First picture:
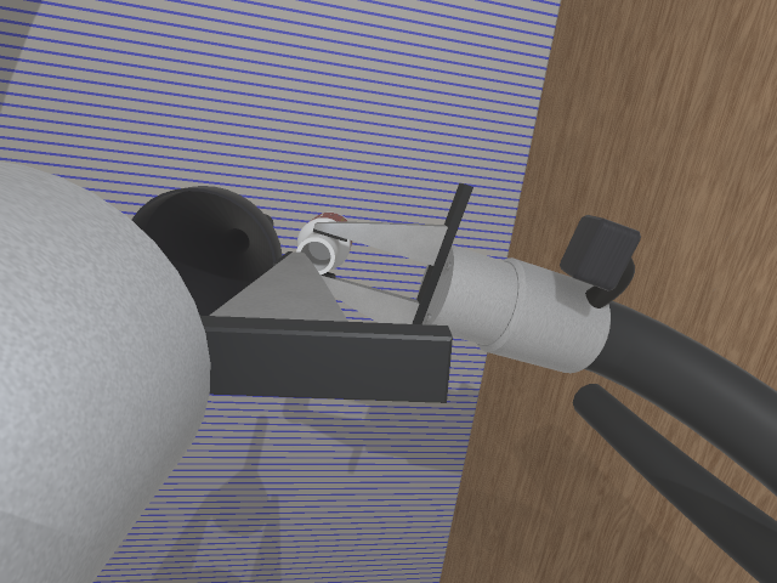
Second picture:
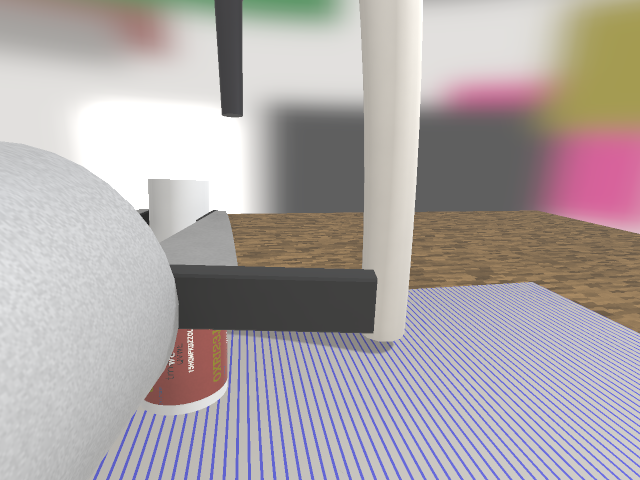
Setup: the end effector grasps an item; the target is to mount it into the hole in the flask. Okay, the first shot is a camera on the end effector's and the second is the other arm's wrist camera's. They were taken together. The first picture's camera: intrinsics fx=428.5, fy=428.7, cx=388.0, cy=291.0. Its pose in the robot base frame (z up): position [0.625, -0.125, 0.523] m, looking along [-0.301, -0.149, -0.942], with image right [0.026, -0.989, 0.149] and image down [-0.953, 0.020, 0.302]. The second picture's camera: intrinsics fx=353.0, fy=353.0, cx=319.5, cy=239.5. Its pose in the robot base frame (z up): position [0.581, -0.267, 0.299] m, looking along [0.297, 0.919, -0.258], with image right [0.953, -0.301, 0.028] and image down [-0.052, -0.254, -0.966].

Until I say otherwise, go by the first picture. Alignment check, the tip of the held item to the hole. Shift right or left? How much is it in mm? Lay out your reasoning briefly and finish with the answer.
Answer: Tip at (263, 223), hole at (315, 256)
Gap along the axis ≈ 29.5 mm
Pushed straight in, it lands at (277, 217)
Its miss has a component of 35.7 px left
Scale that way ≈ 1.81 px/mm
Offset = 35.7 / 1.81 = 19.7 mm
Answer: Right, 19.7 mm

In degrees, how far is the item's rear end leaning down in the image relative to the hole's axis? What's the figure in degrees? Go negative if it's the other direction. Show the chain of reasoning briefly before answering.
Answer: Tip at (263, 223)
50 mm back along its center line: (233, 243)
If it were straight, that would be at (230, 238)
The difference has a component of 4.4 px down in the image
At about 2.71 px/mm, that's 4.4 / 2.71 = 1.6 mm
Its rear end leans asin(1.6 / 50) = 2° that way, so its tip points up in the image
Answer: 2

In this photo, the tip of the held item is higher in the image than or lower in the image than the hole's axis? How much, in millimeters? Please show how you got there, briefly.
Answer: Tip at (263, 223), hole at (315, 256)
Gap along the axis ≈ 29.5 mm
Pushed straight in, it lands at (277, 217)
Its miss has a component of 39.5 px up in the image
Scale that way ≈ 1.8 px/mm
Offset = 39.5 / 1.8 = 21.9 mm
Answer: Higher, 21.9 mm
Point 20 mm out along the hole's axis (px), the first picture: (310, 263)
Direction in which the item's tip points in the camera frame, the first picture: [-0.05, -0.30, 0.95]
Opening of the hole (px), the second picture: (179, 180)
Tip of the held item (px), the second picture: (232, 115)
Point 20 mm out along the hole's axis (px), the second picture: (177, 126)
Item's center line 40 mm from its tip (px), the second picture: (228, 17)
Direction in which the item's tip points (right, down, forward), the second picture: [0.00, 0.99, 0.17]
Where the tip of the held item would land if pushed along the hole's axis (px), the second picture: (232, 182)

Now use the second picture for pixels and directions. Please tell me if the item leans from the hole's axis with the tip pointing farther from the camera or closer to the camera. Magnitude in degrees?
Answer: Farther, 1 degree
